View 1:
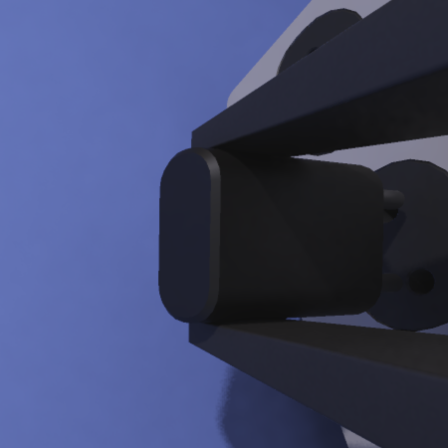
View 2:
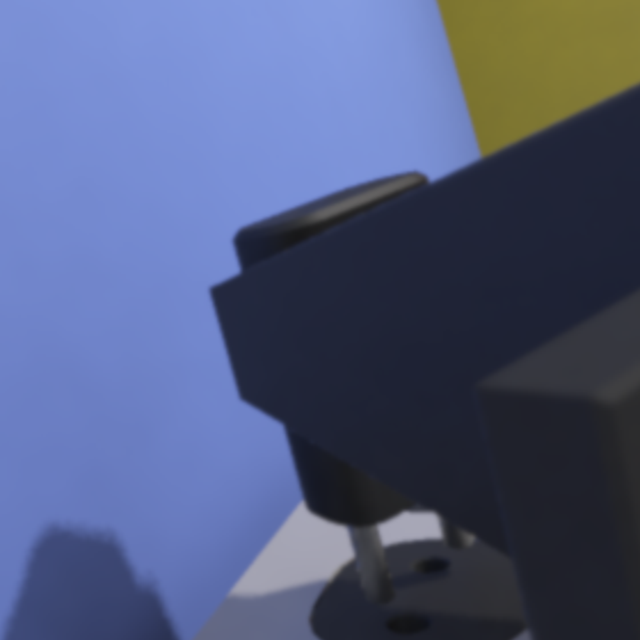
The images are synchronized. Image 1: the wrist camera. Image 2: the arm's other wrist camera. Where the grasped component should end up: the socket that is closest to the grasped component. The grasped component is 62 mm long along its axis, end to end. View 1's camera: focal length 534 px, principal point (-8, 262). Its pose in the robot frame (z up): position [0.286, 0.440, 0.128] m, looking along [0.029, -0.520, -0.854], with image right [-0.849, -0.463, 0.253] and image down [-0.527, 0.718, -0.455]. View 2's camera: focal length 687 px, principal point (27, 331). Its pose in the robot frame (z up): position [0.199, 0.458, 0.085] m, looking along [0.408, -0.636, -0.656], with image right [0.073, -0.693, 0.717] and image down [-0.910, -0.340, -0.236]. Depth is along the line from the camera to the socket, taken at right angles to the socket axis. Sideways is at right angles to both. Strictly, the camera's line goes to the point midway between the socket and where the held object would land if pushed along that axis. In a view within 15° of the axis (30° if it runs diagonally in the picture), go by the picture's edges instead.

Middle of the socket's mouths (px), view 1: (402, 244)
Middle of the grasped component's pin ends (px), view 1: (394, 241)
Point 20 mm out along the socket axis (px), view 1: (333, 239)
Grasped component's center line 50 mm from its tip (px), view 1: (231, 237)
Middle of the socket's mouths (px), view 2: (419, 591)
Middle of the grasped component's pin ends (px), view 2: (420, 570)
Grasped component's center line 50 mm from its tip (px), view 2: (347, 277)
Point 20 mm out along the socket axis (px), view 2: (381, 476)
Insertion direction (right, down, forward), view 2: [0.32, 0.95, 0.01]
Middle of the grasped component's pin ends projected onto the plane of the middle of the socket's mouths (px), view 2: (428, 592)
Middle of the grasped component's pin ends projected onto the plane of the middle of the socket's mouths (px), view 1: (407, 242)
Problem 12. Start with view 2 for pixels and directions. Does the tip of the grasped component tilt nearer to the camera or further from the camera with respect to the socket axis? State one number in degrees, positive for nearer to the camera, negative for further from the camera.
-7
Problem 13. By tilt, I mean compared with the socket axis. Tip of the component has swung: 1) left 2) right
1
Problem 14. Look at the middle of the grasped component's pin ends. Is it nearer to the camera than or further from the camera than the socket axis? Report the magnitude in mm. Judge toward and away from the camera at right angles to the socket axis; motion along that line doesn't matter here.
Nearer, 0.5 mm
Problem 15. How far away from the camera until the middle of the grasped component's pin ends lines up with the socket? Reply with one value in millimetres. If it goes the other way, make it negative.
+0.5
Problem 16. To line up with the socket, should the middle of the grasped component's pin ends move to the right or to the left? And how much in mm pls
Left, 1.2 mm
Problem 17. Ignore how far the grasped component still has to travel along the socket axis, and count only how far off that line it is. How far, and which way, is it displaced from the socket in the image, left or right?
1.2 mm right
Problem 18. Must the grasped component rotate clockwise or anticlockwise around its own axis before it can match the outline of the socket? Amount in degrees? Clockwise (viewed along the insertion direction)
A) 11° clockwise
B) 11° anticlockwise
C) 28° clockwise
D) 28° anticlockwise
D
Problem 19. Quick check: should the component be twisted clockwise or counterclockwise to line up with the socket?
counterclockwise
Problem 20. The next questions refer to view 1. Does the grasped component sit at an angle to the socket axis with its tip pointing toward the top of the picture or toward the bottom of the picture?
Up
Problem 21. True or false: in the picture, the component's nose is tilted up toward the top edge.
True
